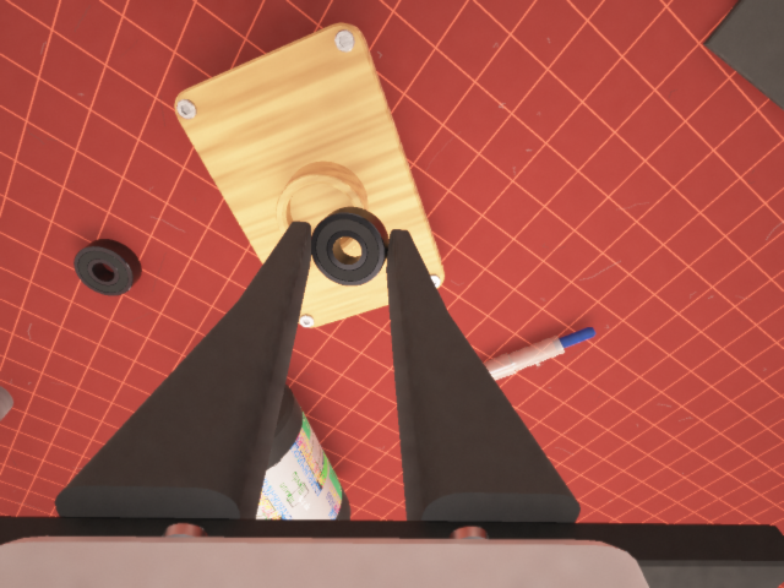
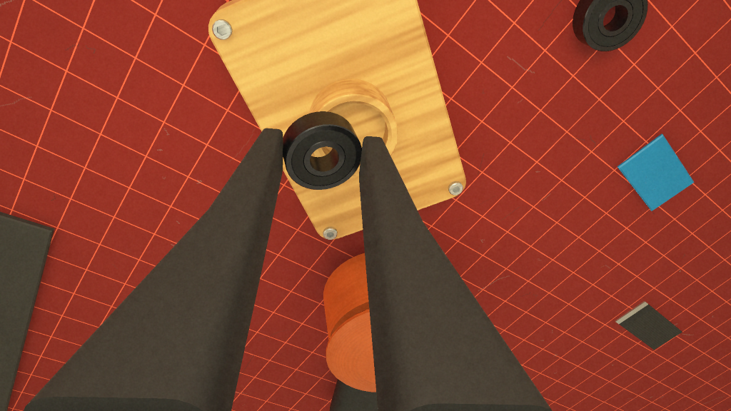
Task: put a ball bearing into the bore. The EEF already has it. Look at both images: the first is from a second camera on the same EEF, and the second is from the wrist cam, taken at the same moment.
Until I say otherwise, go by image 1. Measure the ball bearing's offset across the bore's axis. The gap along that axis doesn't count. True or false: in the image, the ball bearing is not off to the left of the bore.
True
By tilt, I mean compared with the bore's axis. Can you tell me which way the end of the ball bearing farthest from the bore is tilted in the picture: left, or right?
Left
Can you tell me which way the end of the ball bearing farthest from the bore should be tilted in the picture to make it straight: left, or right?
Right
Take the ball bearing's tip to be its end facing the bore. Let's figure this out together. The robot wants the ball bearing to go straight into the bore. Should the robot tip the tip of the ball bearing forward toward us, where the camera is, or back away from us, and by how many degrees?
Forward toward us, 3.8 degrees.
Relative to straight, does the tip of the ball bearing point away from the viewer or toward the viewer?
away
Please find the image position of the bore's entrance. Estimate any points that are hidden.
(320, 219)
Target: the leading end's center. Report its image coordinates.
(353, 243)
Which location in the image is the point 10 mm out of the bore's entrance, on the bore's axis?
(316, 230)
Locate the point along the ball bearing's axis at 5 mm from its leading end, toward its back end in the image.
(349, 247)
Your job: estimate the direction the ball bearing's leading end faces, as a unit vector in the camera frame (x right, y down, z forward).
[0.17, -0.41, 0.90]
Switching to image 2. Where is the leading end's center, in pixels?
(319, 145)
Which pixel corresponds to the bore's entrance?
(353, 137)
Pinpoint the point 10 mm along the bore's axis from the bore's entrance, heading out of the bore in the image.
(356, 150)
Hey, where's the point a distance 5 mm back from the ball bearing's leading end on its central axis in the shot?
(322, 153)
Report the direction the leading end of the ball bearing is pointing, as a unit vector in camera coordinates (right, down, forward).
[-0.27, -0.63, 0.73]
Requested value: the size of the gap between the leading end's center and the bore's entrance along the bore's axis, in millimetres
12.0 mm
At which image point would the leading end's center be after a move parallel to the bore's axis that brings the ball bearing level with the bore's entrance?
(318, 129)
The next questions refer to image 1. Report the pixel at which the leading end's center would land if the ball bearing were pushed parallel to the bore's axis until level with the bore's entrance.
(356, 228)
